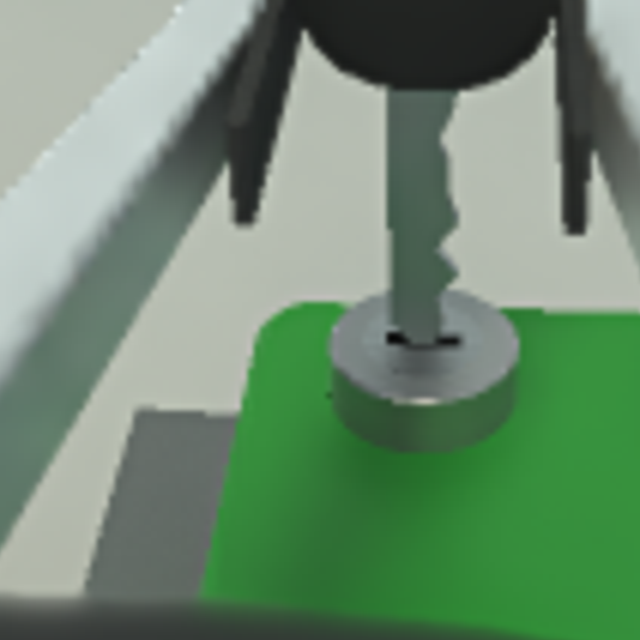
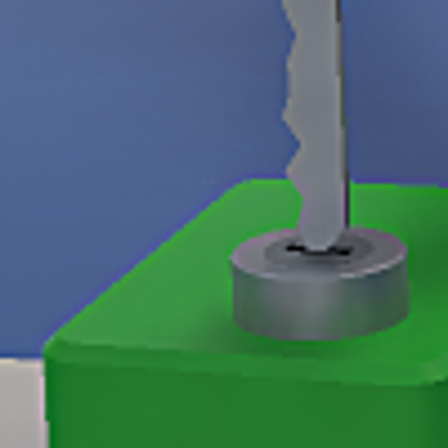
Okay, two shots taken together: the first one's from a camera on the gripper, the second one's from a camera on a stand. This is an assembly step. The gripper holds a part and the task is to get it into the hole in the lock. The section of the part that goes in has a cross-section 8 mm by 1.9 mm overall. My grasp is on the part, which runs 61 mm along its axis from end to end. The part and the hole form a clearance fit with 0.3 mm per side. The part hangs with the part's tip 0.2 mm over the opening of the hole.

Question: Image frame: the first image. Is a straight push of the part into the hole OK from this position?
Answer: Yes. It's lined up and straight, so slide it straight in.
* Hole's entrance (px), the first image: (423, 339)
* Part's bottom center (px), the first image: (424, 339)
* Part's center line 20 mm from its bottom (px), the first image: (424, 196)
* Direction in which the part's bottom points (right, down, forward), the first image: [-0.01, 0.91, 0.42]
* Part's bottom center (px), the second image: (318, 248)
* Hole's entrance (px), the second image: (319, 250)
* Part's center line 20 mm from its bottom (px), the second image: (312, 92)
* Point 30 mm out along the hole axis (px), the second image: (309, 15)
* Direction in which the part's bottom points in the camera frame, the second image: [0.04, 0.99, 0.10]
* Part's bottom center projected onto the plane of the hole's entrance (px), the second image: (318, 249)
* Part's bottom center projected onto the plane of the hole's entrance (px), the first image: (424, 340)
